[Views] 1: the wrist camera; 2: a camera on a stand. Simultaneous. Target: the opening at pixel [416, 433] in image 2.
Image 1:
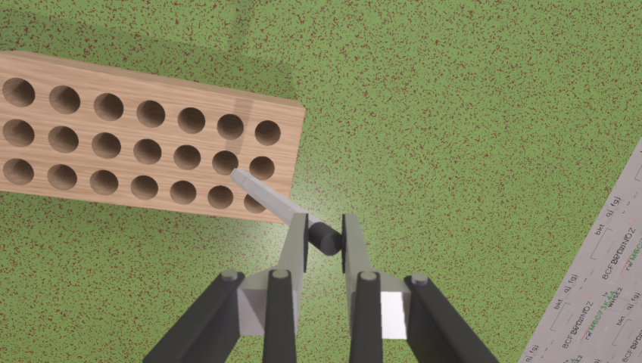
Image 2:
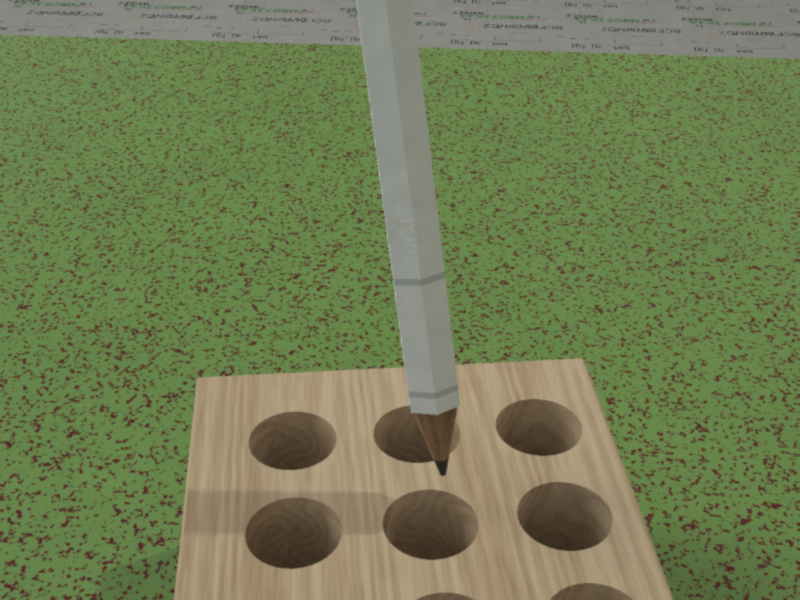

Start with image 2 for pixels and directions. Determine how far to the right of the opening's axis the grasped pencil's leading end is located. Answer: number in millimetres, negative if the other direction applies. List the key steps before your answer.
Leading end at x=443, y=474, opening at x=416, y=433
Gap along the axis ≈ 8.0 mm
Pushed straight in, it lands at x=442, y=504
Its miss has a component of 27.3 px to the right
Scale that way ≈ 4.94 px/mm
Offset = 27.3 / 4.94 = 5.5 mm
So: 5.5

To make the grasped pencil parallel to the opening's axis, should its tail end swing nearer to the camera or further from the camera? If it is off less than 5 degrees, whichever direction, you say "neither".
nearer

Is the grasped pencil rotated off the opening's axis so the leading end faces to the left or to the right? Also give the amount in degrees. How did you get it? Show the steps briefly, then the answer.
Leading end at x=443, y=474
50 mm back along its center line: x=411, y=220
If it were straight, that would be at x=451, y=251
The difference has a component of 41.2 px to the left
At about 5.86 px/mm, that's 41.2 / 5.86 = 7.0 mm
Its tail end leans asin(7.0 / 50) = 8° that way, so its leading end points to the right
So: 8 degrees right

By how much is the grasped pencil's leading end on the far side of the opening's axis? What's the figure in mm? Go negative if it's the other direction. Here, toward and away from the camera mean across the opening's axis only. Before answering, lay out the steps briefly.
Image 2: leading end at x=443, y=474, opening at x=416, y=433
Image 1: leading end at x=231, y=170, opening at x=262, y=168
Let g be the gap along the axis, d the offset away from image 2's camera, and s the offset to the right in image 2
s ≈ 5.5 mm
In image 2 it looks -7.7 mm out along the axis: 0.75 g + 0.66 d - 0.01 s = -7.7
In image 1 it looks -21.2 mm across the axis (right is positive): 0.91 d - 0.41 s = -21.2
Solving: g = 8.1 mm, d = -20.8 mm
So: -20.8
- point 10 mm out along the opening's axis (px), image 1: x=262, y=172
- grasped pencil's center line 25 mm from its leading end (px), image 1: x=242, y=178
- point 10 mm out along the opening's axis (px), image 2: x=417, y=396
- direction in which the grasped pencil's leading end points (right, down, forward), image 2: [0.12, 0.94, 0.30]
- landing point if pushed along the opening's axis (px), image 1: x=231, y=167

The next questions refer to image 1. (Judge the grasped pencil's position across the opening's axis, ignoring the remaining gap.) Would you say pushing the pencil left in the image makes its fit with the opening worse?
Yes
